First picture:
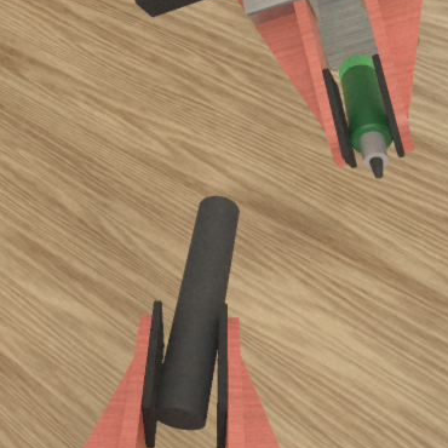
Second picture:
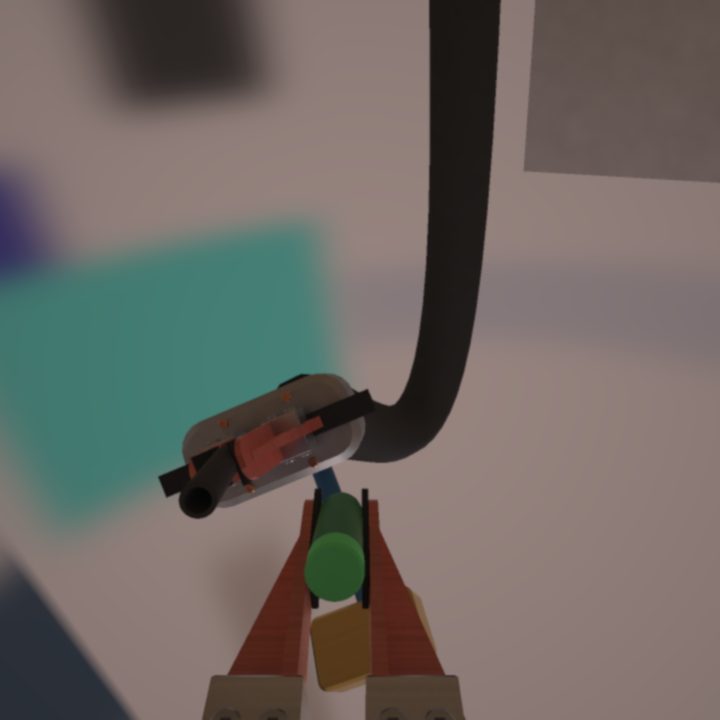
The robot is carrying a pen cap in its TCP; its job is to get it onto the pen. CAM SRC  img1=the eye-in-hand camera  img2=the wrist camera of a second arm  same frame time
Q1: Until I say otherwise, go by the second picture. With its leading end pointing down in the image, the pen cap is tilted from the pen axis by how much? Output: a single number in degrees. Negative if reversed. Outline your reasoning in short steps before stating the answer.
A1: Leading end at [198, 500]
50 mm back along its center line: [229, 457]
If it were straight, that would be at [241, 461]
The difference has a component of 4.3 px up in the image
At about 2.57 px/mm, that's 4.3 / 2.57 = 1.7 mm
Its rear end leans asin(1.7 / 50) = 2° that way, so its leading end points down in the image
=> 2
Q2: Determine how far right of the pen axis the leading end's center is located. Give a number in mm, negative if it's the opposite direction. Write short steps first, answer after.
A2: Leading end at [198, 500], pen at [342, 497]
Gap along the axis ≈ 0.7 mm
Pushed straight on, it lands at [197, 501]
Its miss has a component of 145.7 px left
Scale that way ≈ 3.57 px/mm
Offset = 145.7 / 3.57 = 40.8 mm
=> -40.8
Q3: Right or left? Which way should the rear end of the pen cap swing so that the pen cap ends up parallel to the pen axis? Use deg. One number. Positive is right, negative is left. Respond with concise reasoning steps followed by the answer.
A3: Leading end at [198, 500]
50 mm back along its center line: [229, 457]
If it were straight, that would be at [241, 461]
The difference has a component of 12.5 px left
At about 2.58 px/mm, that's 12.5 / 2.58 = 4.8 mm
Its rear end leans asin(4.8 / 50) = 6° that way, so its leading end points right
=> 6
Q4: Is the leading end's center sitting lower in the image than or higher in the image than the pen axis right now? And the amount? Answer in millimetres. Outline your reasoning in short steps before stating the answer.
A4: Leading end at [198, 500], pen at [342, 497]
Gap along the axis ≈ 0.7 mm
Pushed straight on, it lands at [197, 501]
Its miss has a component of 4.0 px down in the image
Scale that way ≈ 3.55 px/mm
Offset = 4.0 / 3.55 = 1.1 mm
=> 1.1 mm lower
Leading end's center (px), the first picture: [219, 208]
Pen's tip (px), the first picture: [379, 175]
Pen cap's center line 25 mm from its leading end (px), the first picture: [203, 292]
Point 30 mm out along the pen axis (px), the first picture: [400, 279]
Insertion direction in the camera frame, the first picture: [0.11, -0.64, 0.76]
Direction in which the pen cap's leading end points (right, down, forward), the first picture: [0.18, -0.69, 0.70]
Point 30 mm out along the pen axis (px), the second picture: [345, 471]
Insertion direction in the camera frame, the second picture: [0.00, 0.02, -1.00]
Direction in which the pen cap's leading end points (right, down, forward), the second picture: [0.10, 0.05, -0.99]
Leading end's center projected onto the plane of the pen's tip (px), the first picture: [219, 206]
